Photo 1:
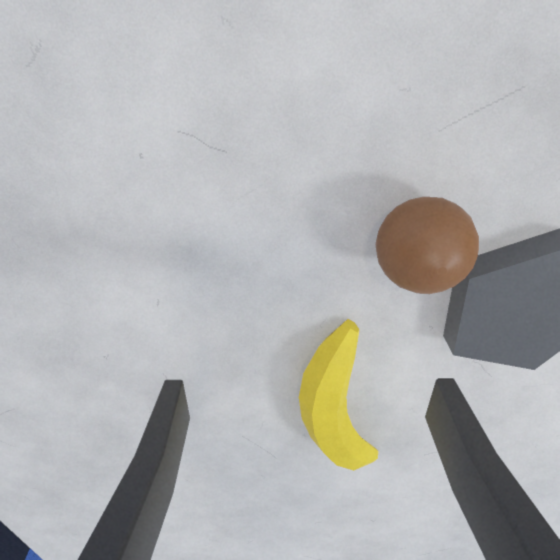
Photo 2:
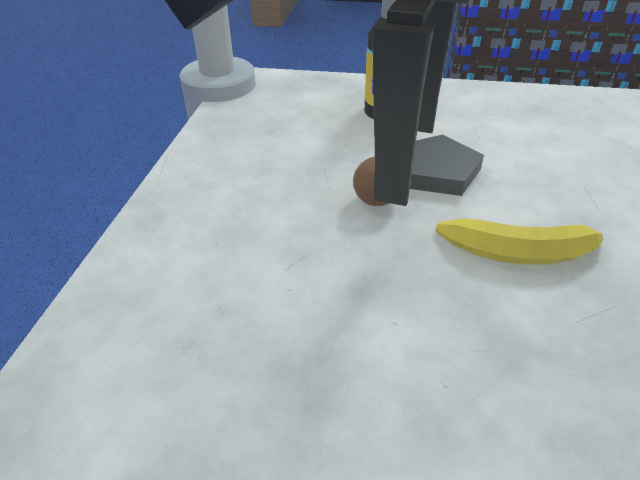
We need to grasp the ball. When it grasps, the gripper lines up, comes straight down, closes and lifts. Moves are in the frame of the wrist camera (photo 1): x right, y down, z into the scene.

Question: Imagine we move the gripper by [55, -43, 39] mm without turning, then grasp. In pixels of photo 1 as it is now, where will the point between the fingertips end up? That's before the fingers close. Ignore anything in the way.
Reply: [423, 278]

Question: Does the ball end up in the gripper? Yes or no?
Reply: Yes
